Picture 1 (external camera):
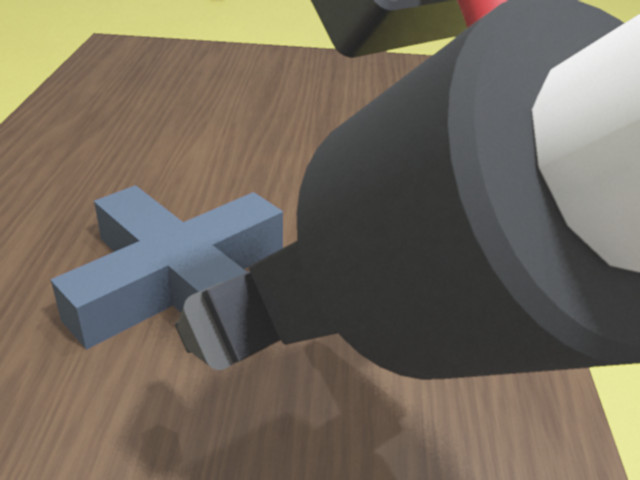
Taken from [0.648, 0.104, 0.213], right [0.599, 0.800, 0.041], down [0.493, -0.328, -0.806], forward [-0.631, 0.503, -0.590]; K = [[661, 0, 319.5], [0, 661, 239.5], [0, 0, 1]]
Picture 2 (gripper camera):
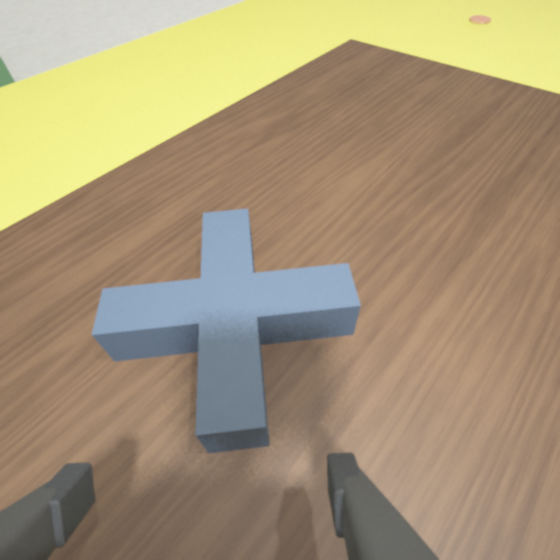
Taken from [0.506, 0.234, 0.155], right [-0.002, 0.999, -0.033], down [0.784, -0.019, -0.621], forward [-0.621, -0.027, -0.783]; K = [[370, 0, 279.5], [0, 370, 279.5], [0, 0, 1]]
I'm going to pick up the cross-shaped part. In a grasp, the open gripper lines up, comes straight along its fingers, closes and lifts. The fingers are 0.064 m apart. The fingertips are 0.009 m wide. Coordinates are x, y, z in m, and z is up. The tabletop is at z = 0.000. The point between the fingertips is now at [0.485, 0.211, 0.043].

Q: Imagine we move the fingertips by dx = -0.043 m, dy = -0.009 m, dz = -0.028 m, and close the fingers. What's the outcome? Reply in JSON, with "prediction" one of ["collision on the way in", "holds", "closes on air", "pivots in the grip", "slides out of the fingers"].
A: {"prediction": "holds"}

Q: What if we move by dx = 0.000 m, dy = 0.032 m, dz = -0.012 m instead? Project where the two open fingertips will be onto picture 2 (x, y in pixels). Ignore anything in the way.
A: [218, 489] and [432, 481]

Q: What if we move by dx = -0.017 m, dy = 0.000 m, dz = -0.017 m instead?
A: [131, 433] and [319, 426]

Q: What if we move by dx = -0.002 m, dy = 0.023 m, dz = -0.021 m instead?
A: [194, 485] and [392, 478]

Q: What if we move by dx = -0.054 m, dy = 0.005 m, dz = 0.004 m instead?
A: [151, 309] and [330, 301]

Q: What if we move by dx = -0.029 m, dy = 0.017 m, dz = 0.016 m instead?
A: [161, 359] and [383, 350]

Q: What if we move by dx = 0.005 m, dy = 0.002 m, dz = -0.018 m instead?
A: [120, 510] and [330, 502]
